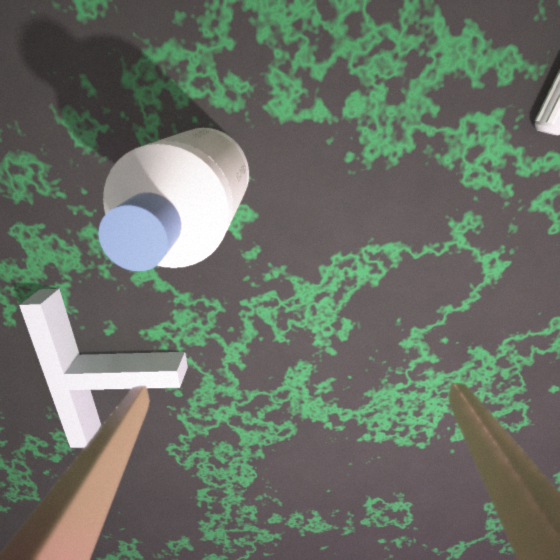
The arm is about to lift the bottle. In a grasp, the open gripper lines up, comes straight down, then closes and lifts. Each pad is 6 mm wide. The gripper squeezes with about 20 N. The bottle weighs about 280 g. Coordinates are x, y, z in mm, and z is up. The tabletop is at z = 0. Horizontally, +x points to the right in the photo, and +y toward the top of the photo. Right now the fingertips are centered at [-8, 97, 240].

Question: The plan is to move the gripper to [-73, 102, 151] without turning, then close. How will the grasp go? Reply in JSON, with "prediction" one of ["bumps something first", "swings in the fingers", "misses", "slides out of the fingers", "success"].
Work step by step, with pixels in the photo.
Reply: Open fingertips: [61, 241] and [218, 238]
Their height above the table: 151 mm
Way in: clear.
The fingers overlap it by 6 mm from their tips.
Width at the pads: 27 mm
Once gripped, the pads press on it head-on.
Weight: about 280 g
Center of mass: [187, 190], 2 mm horizontally from the middle of where it's gripped
The pads can hold that.
Answer: {"prediction": "success"}

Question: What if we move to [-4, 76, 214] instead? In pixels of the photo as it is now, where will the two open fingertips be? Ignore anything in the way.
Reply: [197, 391] and [420, 389]
